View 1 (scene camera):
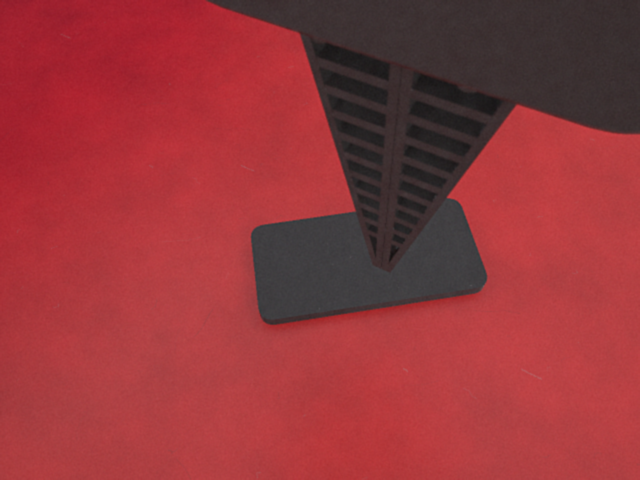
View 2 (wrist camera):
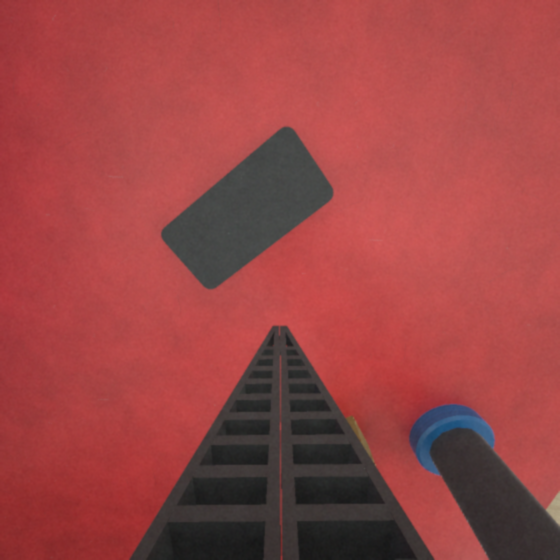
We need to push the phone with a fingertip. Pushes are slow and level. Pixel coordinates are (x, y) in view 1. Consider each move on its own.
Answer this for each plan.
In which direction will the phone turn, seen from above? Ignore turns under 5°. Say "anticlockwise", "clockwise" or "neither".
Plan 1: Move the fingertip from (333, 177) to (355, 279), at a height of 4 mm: anticlockwise
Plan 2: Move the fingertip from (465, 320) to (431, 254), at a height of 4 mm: anticlockwise
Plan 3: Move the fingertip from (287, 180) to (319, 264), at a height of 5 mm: anticlockwise
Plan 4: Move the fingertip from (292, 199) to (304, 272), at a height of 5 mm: anticlockwise
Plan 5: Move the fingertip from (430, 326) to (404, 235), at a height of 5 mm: anticlockwise
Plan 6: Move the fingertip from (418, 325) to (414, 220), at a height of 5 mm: anticlockwise
